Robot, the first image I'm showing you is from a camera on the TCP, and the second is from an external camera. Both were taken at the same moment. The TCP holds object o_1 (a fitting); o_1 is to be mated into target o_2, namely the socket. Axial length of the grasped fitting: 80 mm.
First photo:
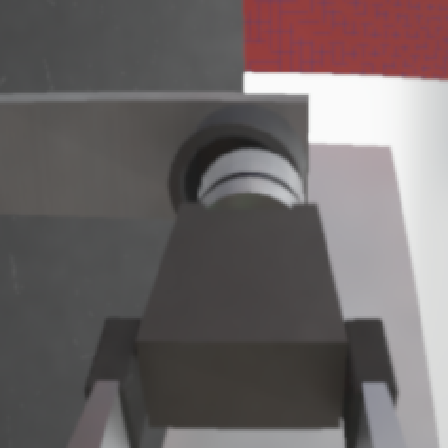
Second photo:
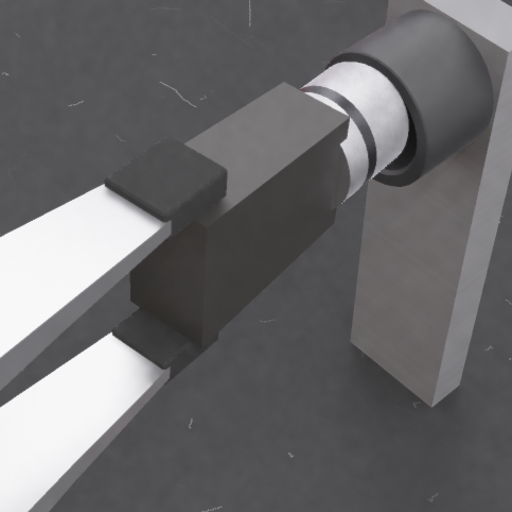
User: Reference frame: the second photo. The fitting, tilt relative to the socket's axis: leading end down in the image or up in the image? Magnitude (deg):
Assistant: 4° up

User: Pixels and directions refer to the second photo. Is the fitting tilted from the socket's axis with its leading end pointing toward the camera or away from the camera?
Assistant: away

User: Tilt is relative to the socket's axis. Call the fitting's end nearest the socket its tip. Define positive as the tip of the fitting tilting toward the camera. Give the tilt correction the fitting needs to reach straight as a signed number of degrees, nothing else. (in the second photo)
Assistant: 9

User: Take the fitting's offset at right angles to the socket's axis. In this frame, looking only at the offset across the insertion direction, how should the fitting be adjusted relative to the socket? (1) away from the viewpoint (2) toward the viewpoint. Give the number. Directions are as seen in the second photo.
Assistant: 1

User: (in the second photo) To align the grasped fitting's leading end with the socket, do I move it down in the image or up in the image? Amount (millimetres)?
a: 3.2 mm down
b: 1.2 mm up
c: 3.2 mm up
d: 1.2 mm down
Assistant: a

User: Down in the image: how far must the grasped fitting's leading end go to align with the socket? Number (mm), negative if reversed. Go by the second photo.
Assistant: 3.2
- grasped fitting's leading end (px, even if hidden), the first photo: (251, 194)
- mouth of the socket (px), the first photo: (234, 188)
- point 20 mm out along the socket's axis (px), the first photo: (224, 212)
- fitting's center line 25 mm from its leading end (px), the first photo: (249, 239)
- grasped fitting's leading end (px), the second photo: (364, 111)
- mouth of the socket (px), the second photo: (372, 121)
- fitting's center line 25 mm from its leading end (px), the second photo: (308, 155)
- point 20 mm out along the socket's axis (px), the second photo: (319, 155)
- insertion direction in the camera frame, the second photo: [0.74, -0.54, 0.40]
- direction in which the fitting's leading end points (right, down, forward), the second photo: [0.63, -0.57, 0.52]
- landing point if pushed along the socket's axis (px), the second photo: (374, 105)
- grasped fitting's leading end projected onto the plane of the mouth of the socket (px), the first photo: (253, 190)
